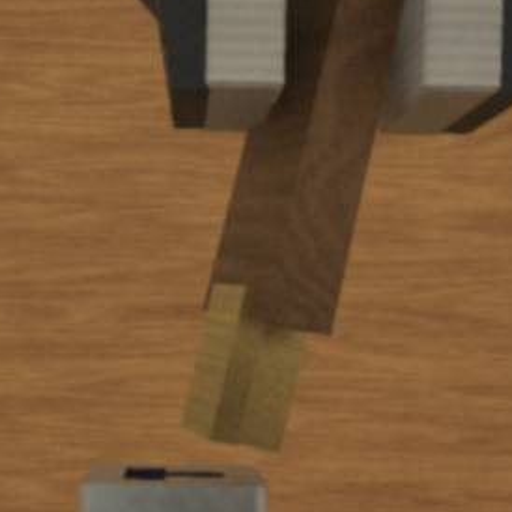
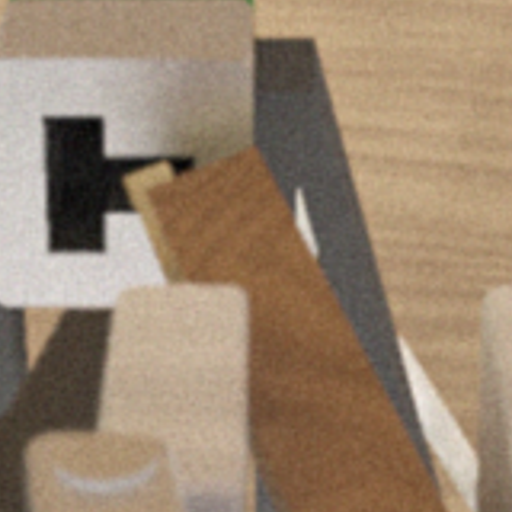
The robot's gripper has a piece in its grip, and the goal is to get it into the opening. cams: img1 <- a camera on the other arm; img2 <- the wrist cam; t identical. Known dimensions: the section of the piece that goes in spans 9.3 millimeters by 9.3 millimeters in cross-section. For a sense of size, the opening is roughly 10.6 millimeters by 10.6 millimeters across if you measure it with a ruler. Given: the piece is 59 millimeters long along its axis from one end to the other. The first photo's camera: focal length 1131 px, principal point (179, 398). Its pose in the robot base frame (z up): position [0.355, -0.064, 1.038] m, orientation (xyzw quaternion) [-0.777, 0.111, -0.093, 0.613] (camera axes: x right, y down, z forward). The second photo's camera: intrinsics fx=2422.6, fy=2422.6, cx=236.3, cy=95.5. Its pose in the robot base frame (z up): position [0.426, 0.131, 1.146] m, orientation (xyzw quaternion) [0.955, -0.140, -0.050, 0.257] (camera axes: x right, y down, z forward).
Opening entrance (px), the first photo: (174, 474)
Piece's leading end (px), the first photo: (234, 441)
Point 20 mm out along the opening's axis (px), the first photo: (177, 285)
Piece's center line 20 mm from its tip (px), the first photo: (278, 257)
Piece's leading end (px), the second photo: (208, 208)
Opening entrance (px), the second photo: (119, 185)
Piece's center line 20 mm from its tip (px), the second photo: (268, 332)
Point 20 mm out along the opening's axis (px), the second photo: (100, 305)
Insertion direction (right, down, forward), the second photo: [0.01, -0.34, 0.94]
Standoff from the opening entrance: 3.6 mm
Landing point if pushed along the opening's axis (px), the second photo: (209, 188)
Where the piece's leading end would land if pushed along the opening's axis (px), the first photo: (234, 475)
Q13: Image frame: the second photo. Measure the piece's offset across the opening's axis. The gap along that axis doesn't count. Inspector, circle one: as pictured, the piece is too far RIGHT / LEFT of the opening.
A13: Right
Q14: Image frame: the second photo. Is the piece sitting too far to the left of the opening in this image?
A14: No
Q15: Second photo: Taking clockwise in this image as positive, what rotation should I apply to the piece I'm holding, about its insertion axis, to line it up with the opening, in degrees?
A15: +19°
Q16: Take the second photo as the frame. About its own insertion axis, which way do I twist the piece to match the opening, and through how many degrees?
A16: Clockwise, through 19 degrees.
